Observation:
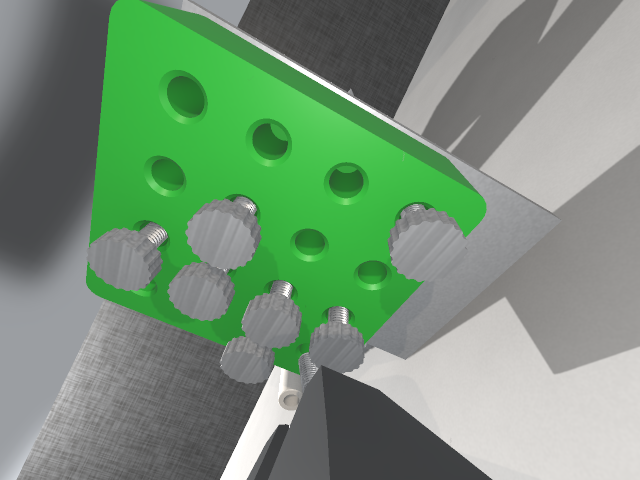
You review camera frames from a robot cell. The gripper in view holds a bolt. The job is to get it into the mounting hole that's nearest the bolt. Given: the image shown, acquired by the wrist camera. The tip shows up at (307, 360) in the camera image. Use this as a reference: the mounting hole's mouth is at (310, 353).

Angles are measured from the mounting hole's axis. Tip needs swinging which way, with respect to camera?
Toward the camera.

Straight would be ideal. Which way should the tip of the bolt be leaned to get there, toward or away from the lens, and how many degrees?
Toward the lens, 21°

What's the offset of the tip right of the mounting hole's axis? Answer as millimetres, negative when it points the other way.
-0.4

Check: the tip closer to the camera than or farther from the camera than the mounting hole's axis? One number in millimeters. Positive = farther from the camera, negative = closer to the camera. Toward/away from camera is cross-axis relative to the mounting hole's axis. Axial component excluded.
-0.9

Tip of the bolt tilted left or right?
Left

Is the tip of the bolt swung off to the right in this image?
No.
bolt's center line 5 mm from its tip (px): (310, 372)
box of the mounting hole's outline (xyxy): [298, 345, 322, 360]
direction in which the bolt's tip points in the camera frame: [-0.15, -0.22, 0.96]
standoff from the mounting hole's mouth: 3.0 mm
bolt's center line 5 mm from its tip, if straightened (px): (305, 378)
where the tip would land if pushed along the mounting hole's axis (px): (309, 350)
